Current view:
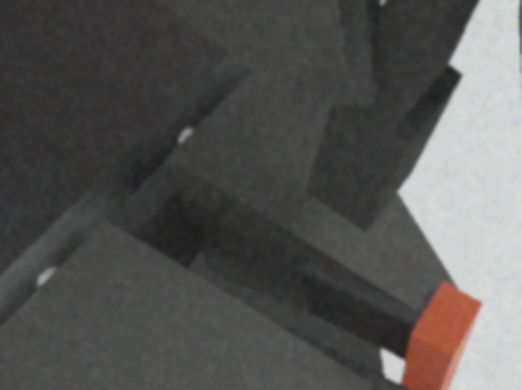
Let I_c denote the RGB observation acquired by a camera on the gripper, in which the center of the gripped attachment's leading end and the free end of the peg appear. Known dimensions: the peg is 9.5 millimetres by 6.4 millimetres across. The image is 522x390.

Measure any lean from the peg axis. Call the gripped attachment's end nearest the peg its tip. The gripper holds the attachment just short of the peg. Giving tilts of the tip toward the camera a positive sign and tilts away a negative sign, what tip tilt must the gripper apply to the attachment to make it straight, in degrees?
+4°
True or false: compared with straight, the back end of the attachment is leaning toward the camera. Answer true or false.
true
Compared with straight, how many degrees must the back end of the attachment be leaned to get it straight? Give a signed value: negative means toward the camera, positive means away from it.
+4°
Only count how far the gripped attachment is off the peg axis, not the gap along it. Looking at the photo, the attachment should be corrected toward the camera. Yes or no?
Yes
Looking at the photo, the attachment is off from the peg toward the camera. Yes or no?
No
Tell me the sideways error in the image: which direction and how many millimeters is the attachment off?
Left, 15.7 mm
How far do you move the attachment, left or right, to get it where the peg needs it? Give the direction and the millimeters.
15.7 mm right
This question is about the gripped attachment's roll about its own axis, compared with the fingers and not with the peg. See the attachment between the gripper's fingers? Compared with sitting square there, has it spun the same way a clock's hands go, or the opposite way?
It has spun the same way as a clock's hands, by 30°.
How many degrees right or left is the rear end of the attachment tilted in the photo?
10° right.
